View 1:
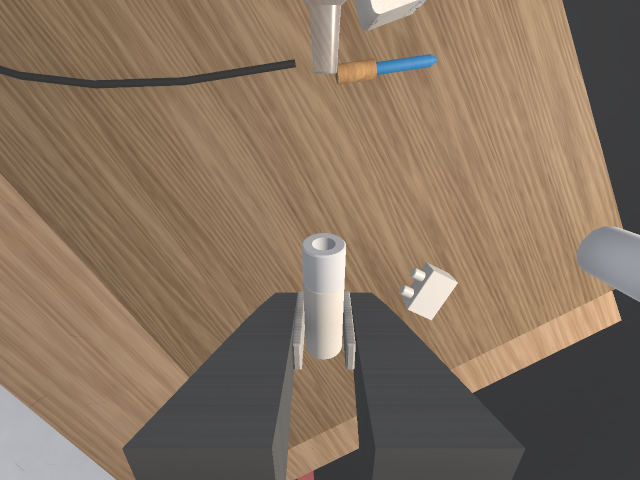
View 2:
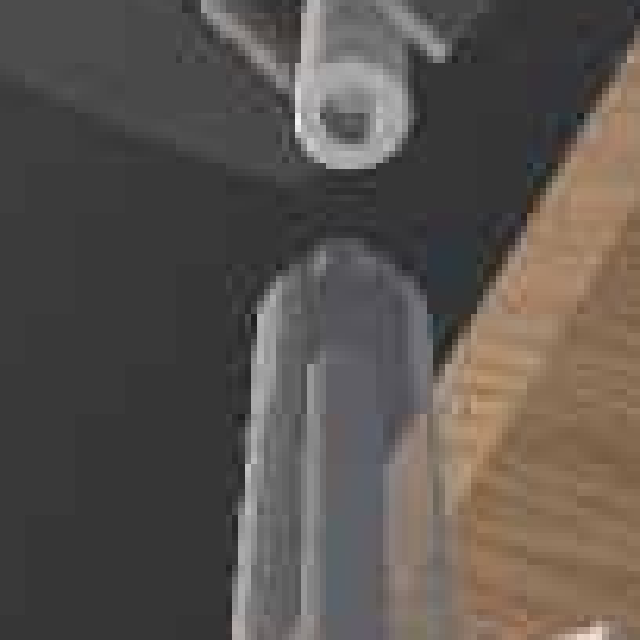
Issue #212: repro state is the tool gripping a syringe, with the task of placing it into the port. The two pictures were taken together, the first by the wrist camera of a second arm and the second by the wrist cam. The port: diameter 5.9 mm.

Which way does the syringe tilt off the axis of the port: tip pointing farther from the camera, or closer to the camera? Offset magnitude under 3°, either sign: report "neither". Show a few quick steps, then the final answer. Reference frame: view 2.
If it were straight, the syringe would be seen about 21° from end-on
It's seen about 22° from end-on
Its tail end leans 22 - 21 = 1° farther from the camera, so its tip points closer to the camera
=> neither
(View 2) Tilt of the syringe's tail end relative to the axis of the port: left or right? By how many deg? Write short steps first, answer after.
Tip at (343, 262)
50 mm back along its center line: (345, 579)
If it were straight, that would be at (329, 570)
The difference has a component of 15.6 px right
At about 16.97 px/mm, that's 15.6 / 16.97 = 0.9 mm
Its tail end leans asin(0.9 / 50) = 1° that way, so its tip points left
=> 1° right
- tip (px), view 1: (325, 72)
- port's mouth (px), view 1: (323, 243)
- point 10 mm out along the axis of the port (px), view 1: (323, 207)
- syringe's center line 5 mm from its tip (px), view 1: (325, 41)
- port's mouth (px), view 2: (351, 116)
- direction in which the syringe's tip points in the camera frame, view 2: [0.00, -0.48, 0.88]
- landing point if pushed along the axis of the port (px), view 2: (349, 116)
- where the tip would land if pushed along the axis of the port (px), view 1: (324, 244)
